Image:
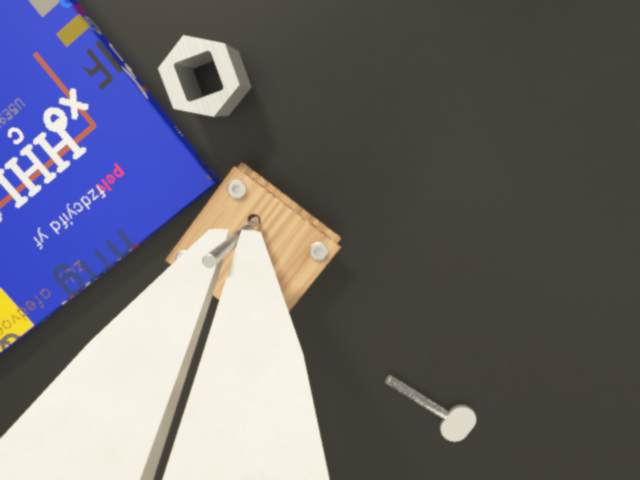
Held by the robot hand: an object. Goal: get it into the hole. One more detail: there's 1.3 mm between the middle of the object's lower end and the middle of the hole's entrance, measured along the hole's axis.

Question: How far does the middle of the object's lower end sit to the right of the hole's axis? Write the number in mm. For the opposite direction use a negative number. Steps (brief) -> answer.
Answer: Leading end at [256, 221], hole at [253, 220]
Gap along the axis ≈ 1.3 mm
Pushed straight in, it lands at [257, 220]
Its miss has a component of 3.7 px to the right
Scale that way ≈ 2.81 px/mm
Offset = 3.7 / 2.81 = 1.3 mm
Final answer: +1.3
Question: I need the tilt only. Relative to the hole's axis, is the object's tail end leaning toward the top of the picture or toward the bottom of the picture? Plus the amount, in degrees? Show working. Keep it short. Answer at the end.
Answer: Leading end at [256, 221]
50 mm back along its center line: [220, 251]
If it were straight, that would be at [229, 256]
The difference has a component of 4.9 px toward the top of the picture
At about 3.62 px/mm, that's 4.9 / 3.62 = 1.4 mm
Its tail end leans asin(1.4 / 50) = 2° that way, so its leading end points toward the bottom of the picture
Final answer: up, 2 degrees
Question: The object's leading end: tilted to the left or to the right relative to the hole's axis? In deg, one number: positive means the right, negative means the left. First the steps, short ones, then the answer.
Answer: Leading end at [256, 221]
50 mm back along its center line: [220, 251]
If it were straight, that would be at [229, 256]
The difference has a component of 8.7 px to the left
At about 3.7 px/mm, that's 8.7 / 3.7 = 2.4 mm
Its tail end leans asin(2.4 / 50) = 3° that way, so its leading end points to the right
Final answer: +3
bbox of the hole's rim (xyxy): [247, 214, 260, 227]
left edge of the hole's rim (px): [247, 220]
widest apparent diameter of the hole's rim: 14 px
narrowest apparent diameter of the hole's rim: 13 px
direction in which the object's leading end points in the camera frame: [0.09, -0.19, 0.98]
